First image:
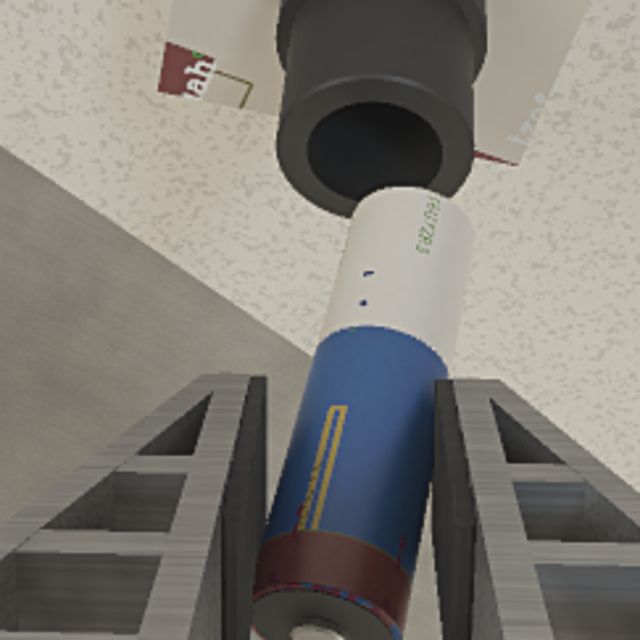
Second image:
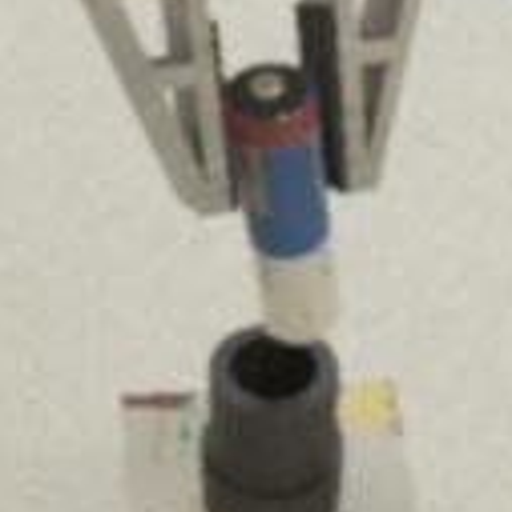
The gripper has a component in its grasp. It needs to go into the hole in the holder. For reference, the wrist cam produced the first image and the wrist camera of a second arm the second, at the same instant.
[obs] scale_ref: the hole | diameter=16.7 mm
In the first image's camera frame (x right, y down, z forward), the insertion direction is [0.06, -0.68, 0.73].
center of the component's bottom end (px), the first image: (413, 230)
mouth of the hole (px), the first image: (374, 154)
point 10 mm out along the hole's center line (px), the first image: (371, 211)
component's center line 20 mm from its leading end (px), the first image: (382, 365)
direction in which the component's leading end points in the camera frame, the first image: [0.21, -0.67, 0.71]
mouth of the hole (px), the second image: (274, 367)
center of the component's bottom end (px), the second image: (302, 313)
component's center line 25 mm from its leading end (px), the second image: (286, 210)
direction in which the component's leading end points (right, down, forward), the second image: [0.07, 0.56, 0.82]
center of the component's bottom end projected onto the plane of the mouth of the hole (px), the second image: (300, 362)
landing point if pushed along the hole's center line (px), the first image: (415, 157)
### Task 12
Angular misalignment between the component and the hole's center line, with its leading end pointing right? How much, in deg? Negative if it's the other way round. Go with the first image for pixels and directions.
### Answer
8
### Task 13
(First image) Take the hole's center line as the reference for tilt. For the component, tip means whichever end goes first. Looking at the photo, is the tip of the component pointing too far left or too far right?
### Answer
It's pointing too far right.
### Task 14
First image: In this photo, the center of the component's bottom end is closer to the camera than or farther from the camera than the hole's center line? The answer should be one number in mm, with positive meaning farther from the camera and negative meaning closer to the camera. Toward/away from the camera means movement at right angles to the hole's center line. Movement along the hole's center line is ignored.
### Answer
0.2
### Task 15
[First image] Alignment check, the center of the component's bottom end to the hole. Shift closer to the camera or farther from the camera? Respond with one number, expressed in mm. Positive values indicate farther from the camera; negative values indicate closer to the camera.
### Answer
-0.2
